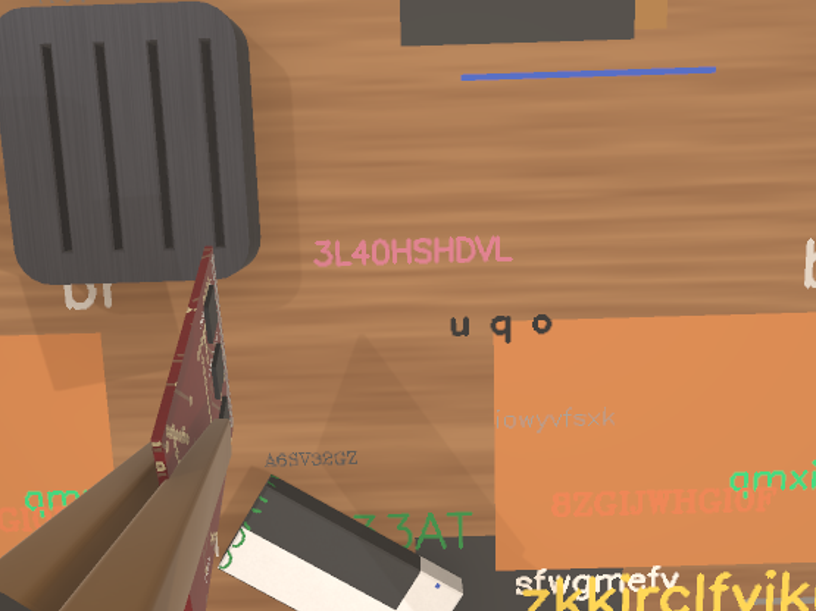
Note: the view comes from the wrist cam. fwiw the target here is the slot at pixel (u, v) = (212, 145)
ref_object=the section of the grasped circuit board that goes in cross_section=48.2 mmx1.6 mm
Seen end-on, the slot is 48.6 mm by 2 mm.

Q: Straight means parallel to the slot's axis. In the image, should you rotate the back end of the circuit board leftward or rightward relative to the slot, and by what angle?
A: Leftward, 4.7°
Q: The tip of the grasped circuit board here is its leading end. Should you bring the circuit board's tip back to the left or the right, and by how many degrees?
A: The right, 4.7°
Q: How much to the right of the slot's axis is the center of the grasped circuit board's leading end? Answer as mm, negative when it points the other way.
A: +5
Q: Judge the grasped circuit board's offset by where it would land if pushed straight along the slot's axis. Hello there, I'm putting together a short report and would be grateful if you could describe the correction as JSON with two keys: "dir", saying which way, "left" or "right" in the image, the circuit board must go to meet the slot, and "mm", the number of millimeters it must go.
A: {"dir": "left", "mm": 5}
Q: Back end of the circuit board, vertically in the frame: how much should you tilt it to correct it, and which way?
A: 21.3°, up
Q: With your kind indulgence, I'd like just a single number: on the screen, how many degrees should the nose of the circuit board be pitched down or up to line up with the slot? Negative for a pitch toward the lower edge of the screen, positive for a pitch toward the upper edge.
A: -21.3°
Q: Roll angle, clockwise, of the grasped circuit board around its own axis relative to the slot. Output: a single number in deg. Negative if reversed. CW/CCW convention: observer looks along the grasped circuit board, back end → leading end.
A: +2.0
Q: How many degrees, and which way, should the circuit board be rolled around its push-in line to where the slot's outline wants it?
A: 2.0° counterclockwise.
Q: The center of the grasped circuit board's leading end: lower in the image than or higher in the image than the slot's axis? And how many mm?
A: 44 mm lower
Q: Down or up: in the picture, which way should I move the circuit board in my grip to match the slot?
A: up
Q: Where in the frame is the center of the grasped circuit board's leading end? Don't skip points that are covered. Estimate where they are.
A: [220, 341]
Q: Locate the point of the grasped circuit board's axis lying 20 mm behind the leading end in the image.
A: [209, 395]
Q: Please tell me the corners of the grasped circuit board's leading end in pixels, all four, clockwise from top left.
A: [205, 247], [212, 247], [233, 422], [226, 423]
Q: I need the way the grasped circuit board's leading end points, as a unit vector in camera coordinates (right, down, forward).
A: [-0.08, -0.52, 0.85]
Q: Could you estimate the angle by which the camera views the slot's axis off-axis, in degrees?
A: 13.1
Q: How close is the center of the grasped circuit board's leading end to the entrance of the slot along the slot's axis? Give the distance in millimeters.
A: Hard to tell from nearly end-on: about 8 to 29 mm. A side view would settle it.
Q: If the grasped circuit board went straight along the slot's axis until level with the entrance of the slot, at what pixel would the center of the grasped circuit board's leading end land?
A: [237, 324]
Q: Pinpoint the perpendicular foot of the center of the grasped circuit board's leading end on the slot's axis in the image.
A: [191, 143]
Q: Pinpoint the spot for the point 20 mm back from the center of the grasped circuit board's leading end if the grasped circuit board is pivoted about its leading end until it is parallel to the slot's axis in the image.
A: [198, 363]
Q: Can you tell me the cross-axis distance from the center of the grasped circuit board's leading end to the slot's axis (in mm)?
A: 44
